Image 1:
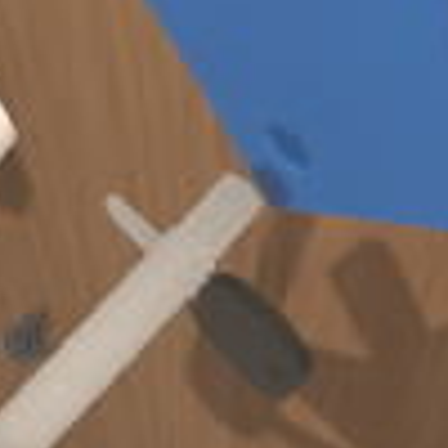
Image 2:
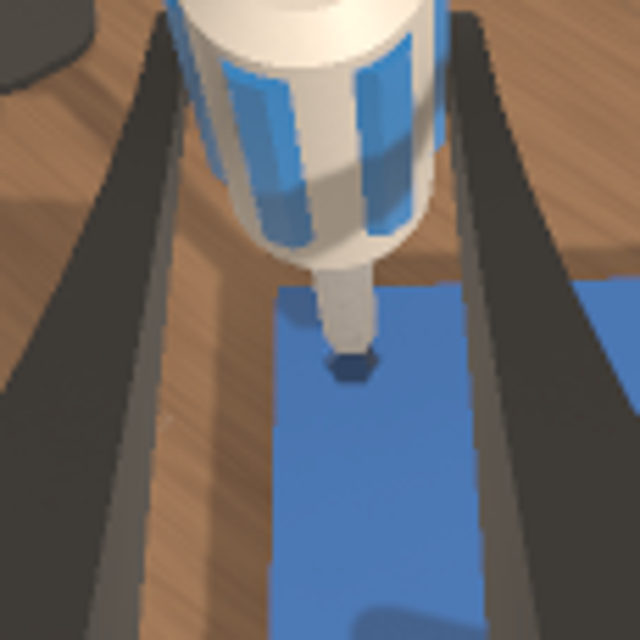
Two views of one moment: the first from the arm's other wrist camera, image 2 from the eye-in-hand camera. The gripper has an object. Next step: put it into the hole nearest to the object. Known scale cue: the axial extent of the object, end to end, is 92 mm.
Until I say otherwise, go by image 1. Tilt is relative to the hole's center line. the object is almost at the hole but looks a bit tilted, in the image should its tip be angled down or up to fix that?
its tip should be angled down.
